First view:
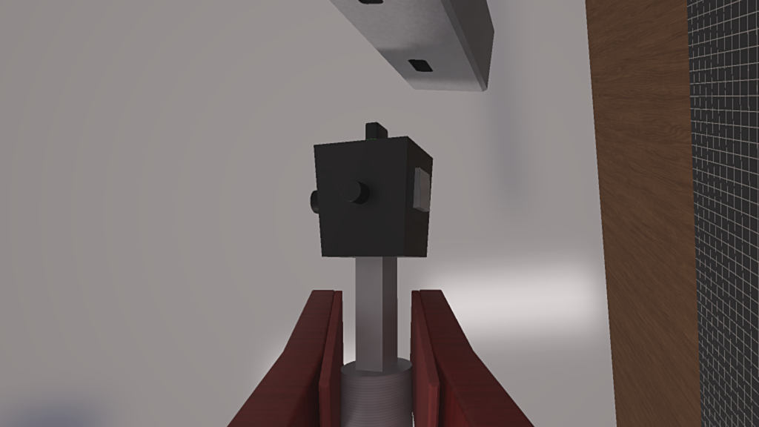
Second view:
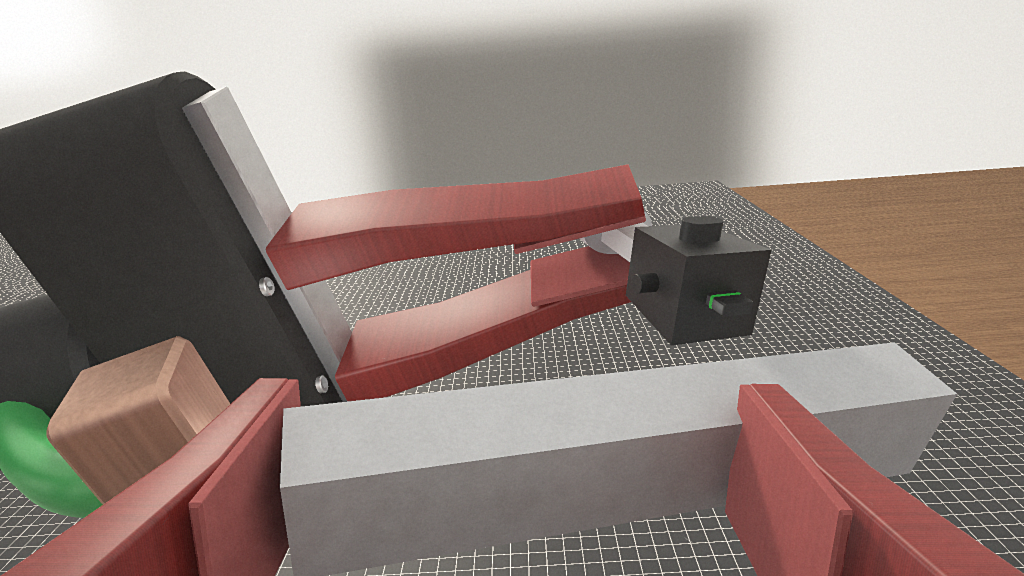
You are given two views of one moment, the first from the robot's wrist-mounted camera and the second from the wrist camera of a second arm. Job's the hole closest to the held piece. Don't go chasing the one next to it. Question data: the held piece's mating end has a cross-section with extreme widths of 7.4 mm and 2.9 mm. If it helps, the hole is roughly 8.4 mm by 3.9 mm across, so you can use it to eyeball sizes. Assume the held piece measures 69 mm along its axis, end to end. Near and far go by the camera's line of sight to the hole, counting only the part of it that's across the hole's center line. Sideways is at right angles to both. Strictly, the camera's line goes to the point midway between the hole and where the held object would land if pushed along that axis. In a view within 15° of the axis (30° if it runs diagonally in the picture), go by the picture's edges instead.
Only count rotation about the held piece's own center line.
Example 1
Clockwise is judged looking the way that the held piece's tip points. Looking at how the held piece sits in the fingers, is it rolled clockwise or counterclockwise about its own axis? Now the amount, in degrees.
21° counterclockwise

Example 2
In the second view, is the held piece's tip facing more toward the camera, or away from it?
toward
